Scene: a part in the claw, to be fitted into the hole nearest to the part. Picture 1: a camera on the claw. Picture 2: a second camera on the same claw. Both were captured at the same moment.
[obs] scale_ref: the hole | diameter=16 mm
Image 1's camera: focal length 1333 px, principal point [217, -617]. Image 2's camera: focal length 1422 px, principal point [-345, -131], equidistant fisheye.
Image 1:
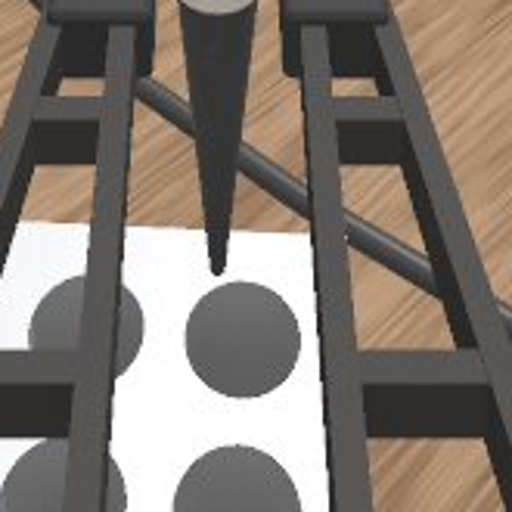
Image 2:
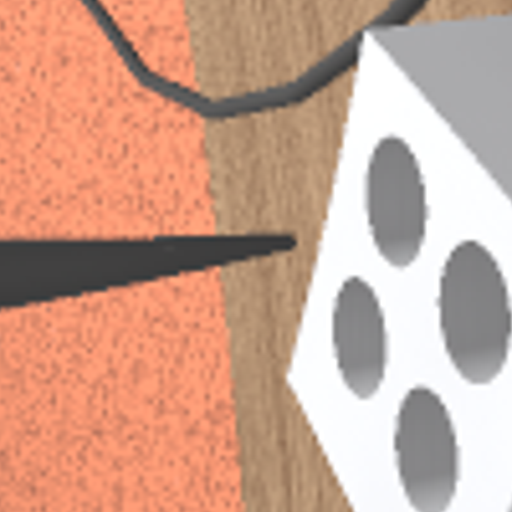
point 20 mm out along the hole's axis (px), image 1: [243, 230]
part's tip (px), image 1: [217, 268]
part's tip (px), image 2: [292, 241]
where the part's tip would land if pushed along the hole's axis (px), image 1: [217, 339]
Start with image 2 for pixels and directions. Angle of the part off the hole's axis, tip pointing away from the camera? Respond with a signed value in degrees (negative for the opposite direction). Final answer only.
0
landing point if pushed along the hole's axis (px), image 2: [390, 226]
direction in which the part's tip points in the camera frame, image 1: [0.00, 0.94, 0.33]
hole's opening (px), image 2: [394, 202]
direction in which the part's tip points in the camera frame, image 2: [1.00, -0.05, -0.02]
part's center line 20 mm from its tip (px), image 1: [217, 156]
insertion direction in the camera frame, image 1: [0.00, 0.94, 0.33]
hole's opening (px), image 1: [242, 337]
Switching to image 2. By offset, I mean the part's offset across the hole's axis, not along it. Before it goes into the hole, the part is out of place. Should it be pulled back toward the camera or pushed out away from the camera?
Pulled back
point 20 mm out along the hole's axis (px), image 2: [245, 222]
